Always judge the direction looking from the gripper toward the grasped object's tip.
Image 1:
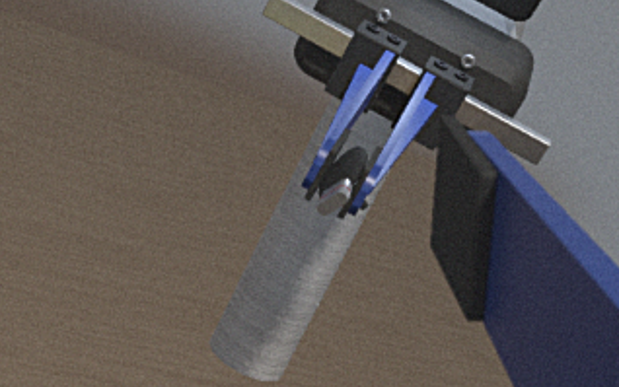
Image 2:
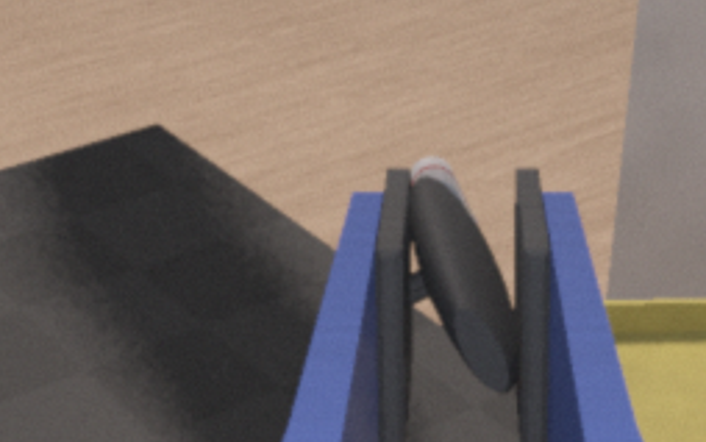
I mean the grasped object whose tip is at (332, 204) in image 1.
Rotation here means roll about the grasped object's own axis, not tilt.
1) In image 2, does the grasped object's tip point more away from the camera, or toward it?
Away
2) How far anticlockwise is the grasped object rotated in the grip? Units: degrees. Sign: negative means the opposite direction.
25.4
